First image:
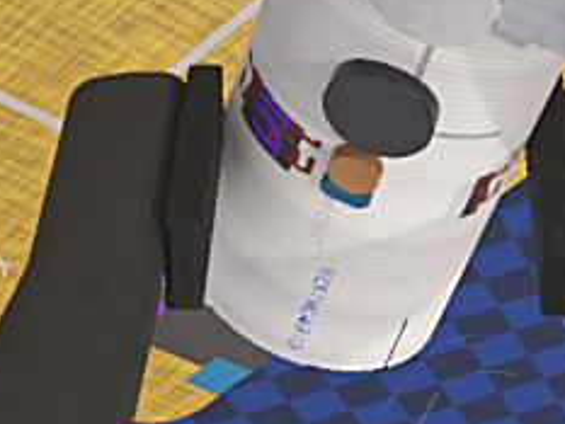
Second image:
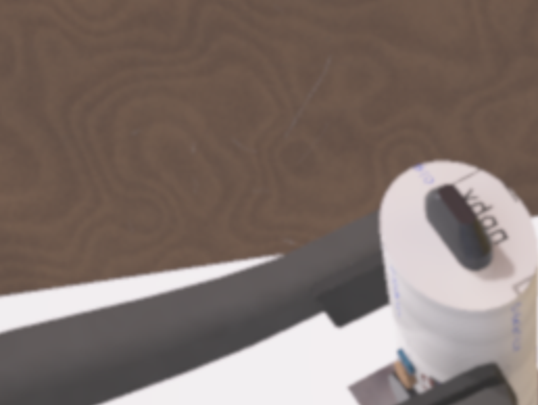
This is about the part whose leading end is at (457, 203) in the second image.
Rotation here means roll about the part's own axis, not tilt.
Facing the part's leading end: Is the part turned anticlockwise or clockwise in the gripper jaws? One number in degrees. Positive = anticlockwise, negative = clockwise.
17
